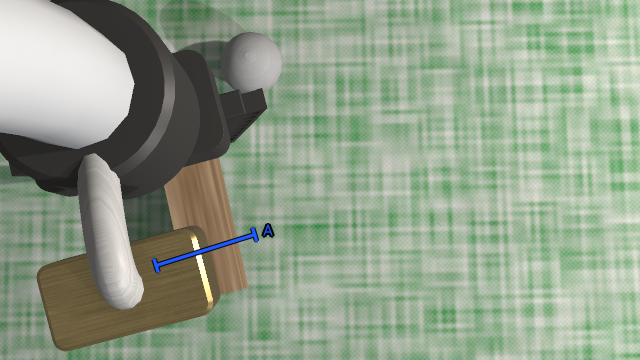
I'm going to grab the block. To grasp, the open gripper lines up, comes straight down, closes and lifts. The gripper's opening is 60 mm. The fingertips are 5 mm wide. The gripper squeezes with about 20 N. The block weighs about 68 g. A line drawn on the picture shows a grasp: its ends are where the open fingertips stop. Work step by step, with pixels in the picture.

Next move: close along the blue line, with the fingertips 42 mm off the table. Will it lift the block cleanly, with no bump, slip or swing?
Open fingertips: (156, 265) and (254, 234)
Way in: clear.
Between the pads: nothing. They close 2 mm short of it.
Answer: No.
